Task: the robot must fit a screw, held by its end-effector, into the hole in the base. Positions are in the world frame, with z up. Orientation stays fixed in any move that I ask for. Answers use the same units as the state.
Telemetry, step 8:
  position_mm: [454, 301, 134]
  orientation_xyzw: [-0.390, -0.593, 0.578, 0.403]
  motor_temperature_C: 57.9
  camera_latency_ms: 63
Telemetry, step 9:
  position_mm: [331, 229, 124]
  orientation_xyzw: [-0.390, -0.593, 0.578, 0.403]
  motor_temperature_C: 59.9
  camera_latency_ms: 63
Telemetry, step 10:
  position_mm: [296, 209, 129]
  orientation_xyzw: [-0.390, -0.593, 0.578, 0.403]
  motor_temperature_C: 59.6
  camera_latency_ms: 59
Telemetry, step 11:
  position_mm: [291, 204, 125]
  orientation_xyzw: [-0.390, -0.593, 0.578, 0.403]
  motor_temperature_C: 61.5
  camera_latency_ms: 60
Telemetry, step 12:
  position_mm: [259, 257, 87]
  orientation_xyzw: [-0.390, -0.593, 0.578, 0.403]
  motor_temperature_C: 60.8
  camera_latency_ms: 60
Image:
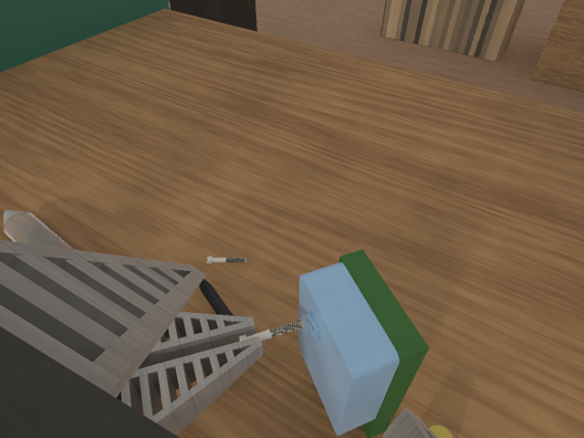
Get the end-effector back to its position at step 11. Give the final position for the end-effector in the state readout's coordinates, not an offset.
[291, 204, 125]
